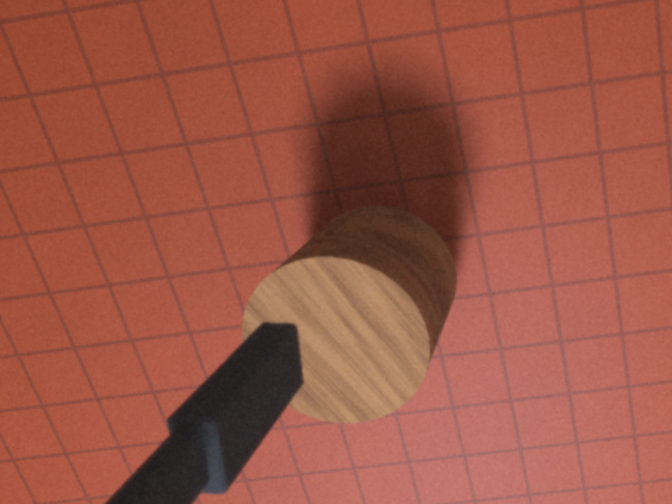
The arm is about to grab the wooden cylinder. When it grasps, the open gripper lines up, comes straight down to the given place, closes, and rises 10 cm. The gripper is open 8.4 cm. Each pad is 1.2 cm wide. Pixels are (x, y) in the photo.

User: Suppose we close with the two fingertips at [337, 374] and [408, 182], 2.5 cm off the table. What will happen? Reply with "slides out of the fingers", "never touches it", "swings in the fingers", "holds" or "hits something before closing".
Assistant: holds
